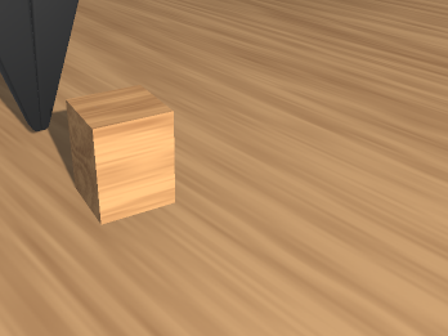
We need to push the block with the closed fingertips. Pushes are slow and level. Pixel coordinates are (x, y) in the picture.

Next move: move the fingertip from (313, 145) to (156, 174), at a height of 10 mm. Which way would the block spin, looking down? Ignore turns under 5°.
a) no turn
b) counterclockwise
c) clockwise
c

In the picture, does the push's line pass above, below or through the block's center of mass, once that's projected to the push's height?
Below it

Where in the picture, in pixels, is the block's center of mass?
(121, 151)

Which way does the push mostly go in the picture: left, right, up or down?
left
